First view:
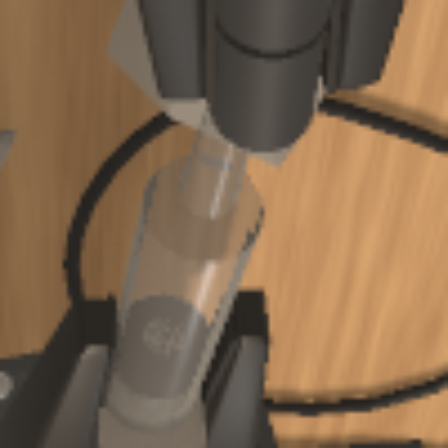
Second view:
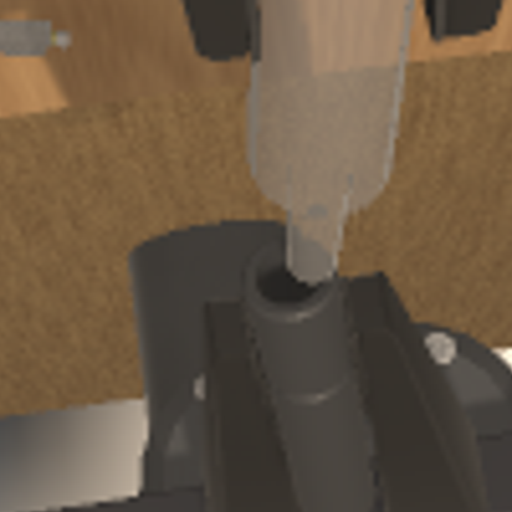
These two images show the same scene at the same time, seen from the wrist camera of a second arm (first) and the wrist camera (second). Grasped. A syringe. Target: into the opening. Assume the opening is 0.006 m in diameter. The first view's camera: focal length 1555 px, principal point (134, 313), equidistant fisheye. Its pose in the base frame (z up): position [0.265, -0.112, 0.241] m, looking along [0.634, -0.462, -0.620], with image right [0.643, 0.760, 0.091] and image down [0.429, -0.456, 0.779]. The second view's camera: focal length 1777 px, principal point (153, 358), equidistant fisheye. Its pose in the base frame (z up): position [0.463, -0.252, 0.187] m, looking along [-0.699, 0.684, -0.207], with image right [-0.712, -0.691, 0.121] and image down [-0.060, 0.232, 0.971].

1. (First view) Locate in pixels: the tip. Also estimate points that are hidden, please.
(233, 109)

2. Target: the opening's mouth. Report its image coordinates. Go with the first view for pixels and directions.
(261, 108)

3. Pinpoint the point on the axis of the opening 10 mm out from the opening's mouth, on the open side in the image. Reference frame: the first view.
(255, 162)

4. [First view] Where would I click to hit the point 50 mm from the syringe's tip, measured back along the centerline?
(160, 347)

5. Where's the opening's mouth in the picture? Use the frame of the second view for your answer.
(288, 275)

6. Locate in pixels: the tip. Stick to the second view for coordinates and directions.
(312, 261)

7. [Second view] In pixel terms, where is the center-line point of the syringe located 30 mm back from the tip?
(327, 64)

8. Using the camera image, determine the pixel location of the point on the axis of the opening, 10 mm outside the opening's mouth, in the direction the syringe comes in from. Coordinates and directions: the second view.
(275, 215)

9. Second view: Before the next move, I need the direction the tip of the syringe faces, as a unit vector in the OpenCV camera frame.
[0.04, 0.44, 0.90]

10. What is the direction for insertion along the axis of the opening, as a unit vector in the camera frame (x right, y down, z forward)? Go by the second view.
[0.18, 0.46, 0.87]

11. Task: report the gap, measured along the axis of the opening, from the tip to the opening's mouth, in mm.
0.8 mm

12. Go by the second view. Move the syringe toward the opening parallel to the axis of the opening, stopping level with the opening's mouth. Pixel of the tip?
(313, 266)

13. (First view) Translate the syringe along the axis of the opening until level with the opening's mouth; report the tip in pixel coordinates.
(233, 104)

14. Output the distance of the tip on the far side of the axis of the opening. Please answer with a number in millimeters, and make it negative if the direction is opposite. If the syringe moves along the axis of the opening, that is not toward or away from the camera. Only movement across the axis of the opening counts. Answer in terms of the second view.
0.5

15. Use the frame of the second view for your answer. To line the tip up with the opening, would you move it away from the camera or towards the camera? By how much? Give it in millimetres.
Towards, 0.5 mm

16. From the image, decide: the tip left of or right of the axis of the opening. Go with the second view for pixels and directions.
Right

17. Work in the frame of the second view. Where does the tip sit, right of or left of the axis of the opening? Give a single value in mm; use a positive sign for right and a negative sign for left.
2.3

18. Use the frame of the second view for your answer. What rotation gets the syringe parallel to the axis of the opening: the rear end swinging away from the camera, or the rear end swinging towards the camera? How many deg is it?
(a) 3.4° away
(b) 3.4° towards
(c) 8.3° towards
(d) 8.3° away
a

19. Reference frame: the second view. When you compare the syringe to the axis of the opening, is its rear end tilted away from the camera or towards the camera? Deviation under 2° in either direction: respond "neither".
Towards

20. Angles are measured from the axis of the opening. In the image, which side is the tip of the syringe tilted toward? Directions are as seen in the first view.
Right

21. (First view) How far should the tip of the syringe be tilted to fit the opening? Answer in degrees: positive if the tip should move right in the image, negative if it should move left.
-7.1°
